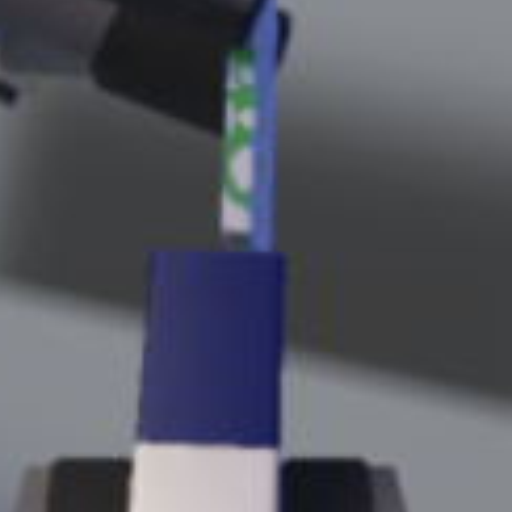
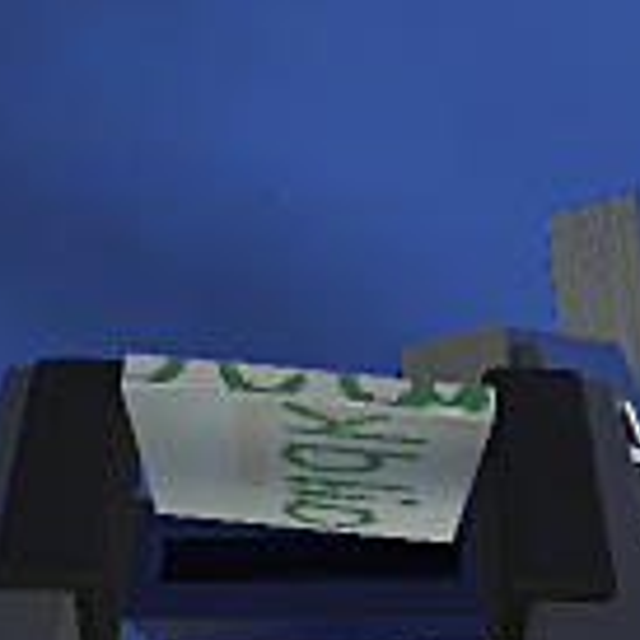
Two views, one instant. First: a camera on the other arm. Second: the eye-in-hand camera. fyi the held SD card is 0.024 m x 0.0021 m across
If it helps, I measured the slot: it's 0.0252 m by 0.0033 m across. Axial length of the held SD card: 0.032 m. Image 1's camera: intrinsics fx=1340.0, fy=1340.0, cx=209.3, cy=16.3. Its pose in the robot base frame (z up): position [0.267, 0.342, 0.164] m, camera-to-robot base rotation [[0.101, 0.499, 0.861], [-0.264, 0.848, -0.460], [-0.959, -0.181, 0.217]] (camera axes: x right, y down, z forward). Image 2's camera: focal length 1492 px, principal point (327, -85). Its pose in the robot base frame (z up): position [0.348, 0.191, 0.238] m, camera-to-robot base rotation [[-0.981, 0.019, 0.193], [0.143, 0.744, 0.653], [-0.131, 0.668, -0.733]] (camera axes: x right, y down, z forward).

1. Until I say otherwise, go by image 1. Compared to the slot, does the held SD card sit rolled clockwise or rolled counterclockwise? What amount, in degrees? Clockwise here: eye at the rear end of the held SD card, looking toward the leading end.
4° clockwise
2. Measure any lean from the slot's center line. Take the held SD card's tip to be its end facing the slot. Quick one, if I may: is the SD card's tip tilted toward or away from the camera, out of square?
Away
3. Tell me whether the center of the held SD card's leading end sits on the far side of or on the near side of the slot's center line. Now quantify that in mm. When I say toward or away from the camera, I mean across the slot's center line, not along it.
1 mm to the near side
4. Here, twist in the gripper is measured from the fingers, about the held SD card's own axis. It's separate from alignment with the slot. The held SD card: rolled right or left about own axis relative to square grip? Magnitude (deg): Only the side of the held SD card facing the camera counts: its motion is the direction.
4° left
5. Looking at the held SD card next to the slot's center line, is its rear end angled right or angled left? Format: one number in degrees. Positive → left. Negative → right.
0
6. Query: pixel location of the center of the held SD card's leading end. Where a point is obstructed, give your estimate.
(247, 257)
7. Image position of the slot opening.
(222, 317)
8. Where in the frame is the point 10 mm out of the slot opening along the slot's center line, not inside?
(227, 203)
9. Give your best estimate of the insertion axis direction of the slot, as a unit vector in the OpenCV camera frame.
[-0.05, 0.87, -0.50]
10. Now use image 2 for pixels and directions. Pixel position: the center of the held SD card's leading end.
(304, 515)
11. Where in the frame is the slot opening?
(305, 554)
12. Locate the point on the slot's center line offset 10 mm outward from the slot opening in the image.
(282, 523)
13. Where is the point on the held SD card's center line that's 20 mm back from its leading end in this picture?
(306, 440)
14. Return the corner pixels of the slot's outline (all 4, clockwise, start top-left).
(161, 536), (455, 531), (456, 574), (157, 577)
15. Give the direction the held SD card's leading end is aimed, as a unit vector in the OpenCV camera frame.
[-0.02, 0.59, 0.81]
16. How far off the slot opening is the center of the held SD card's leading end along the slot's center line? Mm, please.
5 mm
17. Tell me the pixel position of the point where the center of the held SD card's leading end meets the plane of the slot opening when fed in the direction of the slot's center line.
(315, 530)
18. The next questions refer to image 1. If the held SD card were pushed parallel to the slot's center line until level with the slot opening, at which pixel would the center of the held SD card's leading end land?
(244, 315)
